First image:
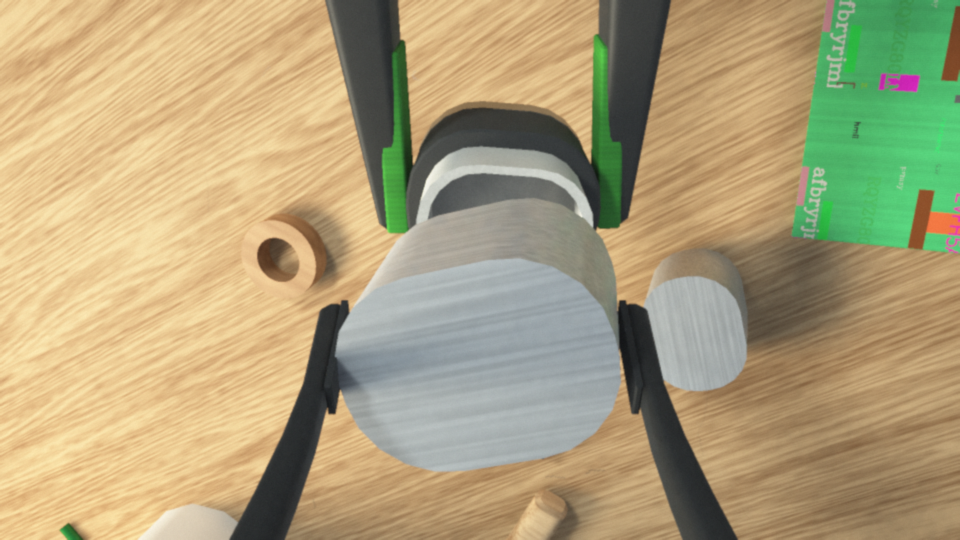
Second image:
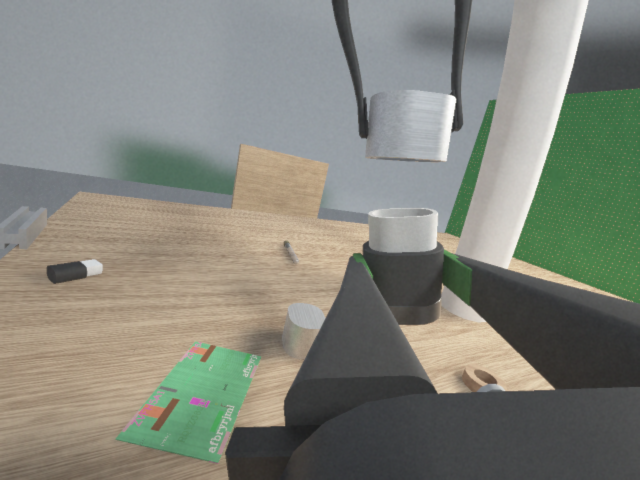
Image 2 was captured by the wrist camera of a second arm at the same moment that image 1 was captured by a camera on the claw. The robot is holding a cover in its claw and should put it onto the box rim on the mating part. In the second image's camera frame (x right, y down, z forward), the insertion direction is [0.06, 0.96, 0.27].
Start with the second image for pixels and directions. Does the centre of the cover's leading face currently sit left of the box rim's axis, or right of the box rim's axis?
right

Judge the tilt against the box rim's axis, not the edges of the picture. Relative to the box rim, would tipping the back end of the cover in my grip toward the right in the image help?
No

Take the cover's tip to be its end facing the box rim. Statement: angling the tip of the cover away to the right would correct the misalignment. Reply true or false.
true

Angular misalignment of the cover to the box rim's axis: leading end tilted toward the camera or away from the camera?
toward

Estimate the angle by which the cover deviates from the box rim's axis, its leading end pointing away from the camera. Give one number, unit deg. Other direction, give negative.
-3

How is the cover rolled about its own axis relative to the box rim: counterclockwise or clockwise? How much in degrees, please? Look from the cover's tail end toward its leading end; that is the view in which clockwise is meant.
counterclockwise, 19°

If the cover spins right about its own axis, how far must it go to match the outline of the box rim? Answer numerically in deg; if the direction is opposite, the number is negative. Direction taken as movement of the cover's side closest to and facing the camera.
-19

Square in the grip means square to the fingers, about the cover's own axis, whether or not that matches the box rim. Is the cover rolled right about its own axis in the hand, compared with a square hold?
yes

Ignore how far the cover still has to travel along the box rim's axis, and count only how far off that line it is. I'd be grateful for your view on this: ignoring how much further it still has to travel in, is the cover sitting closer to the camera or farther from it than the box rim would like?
farther

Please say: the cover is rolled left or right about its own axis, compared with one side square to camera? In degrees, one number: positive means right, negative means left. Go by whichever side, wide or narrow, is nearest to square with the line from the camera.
28

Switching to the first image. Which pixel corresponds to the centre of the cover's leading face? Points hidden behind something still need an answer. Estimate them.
[497, 293]

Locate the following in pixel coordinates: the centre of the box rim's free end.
[504, 231]

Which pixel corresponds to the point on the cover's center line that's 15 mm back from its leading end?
[487, 328]

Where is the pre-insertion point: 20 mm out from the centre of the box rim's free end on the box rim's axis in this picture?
[506, 263]

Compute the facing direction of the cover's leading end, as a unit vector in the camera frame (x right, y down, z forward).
[0.12, -0.36, 0.92]

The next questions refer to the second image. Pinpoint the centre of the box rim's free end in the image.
[402, 212]

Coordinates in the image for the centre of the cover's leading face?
[404, 159]

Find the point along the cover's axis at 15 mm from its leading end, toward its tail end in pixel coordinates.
[408, 129]

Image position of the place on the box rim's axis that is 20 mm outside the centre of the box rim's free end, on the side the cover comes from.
[402, 175]

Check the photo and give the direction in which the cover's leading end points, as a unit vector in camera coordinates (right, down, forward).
[-0.06, 0.97, 0.24]

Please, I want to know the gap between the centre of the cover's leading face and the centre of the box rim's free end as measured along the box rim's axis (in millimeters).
27.6 mm

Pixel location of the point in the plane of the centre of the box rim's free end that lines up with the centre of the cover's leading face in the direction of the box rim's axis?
[403, 211]

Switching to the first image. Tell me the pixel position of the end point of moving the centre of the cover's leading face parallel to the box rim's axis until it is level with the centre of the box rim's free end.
[496, 245]
